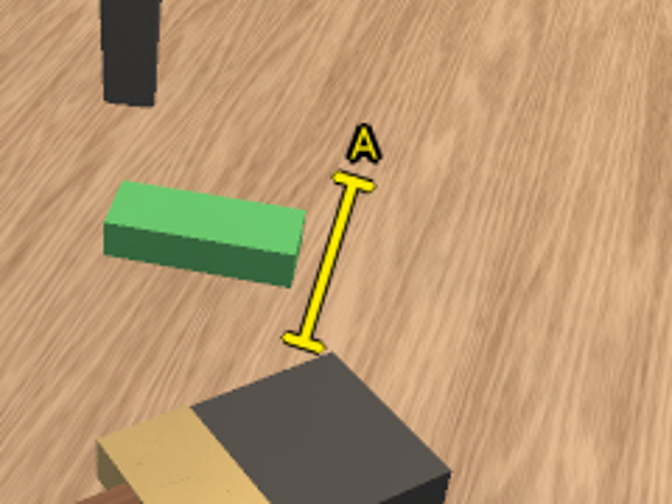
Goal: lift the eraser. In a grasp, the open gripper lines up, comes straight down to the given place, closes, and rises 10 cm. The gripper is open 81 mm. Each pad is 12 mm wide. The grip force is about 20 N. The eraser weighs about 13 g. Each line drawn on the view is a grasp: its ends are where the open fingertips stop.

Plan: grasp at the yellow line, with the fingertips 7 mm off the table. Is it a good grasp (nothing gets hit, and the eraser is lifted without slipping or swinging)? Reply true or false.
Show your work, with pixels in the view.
Open fingertips: (303, 342) and (353, 181)
Way in: clear.
Between the pads: nothing. They close 3 mm to the side of it.
Answer: false
